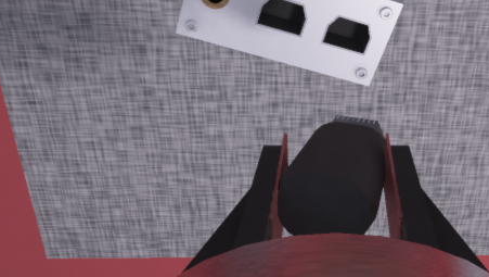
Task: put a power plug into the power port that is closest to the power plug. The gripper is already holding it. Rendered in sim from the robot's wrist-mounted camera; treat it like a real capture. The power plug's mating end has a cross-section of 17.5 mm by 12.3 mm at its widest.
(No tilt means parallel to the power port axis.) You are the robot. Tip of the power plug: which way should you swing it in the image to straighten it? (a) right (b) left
b

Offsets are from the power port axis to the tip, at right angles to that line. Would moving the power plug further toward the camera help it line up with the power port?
Yes

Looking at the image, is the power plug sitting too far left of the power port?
Yes

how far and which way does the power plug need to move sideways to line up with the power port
2.4 mm right

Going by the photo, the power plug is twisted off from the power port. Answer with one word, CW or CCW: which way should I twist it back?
CW

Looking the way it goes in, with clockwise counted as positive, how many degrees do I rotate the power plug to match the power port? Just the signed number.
+15

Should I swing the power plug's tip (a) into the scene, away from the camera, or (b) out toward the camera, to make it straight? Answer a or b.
b

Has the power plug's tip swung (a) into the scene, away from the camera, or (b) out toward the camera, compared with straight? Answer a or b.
a
